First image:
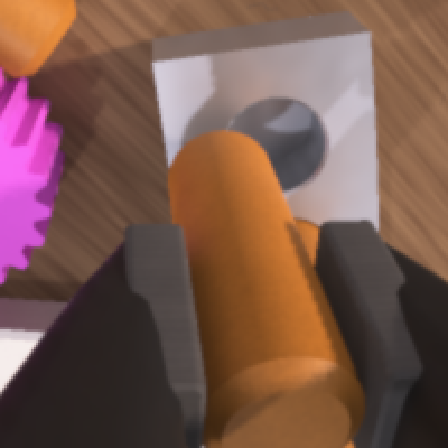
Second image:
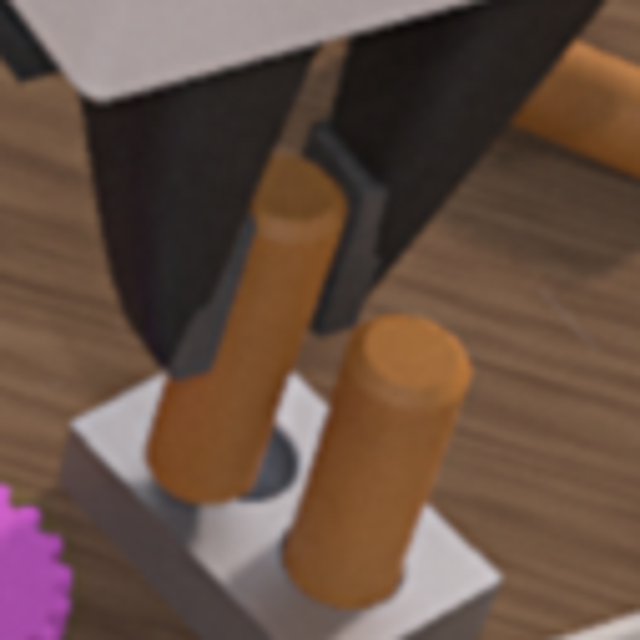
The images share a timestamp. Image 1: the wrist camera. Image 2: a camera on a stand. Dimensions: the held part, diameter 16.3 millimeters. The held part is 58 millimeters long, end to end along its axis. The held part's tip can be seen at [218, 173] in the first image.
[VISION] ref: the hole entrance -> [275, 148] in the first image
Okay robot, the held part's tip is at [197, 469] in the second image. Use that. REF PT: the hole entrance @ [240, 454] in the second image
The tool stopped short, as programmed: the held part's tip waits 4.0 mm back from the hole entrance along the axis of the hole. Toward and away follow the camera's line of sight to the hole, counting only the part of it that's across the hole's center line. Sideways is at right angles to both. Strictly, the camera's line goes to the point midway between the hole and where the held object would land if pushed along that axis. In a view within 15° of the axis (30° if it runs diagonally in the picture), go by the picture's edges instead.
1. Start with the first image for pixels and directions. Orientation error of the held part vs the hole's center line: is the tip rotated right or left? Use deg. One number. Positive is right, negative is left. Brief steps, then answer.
Tip at [218, 173]
50 mm back along its center line: [273, 381]
If it were straight, that would be at [252, 382]
The difference has a component of 20.1 px right
At about 9.85 px/mm, that's 20.1 / 9.85 = 2.0 mm
Its tail end leans asin(2.0 / 50) = 2° that way, so its tip points left
=> -2
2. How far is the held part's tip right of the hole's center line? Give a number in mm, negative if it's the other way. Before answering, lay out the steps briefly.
Tip at [218, 173], hole at [275, 148]
Gap along the axis ≈ 4.0 mm
Pushed straight in, it lands at [216, 162]
Its miss has a component of 60.5 px left
Scale that way ≈ 6.14 px/mm
Offset = 60.5 / 6.14 = 9.9 mm
=> -9.9
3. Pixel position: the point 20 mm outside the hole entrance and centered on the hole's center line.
[295, 206]
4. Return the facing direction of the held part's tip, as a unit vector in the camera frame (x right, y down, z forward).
[0.00, -0.33, 0.94]
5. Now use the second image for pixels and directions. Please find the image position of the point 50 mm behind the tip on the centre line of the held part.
[274, 229]
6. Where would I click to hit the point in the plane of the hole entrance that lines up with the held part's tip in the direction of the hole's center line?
[192, 486]
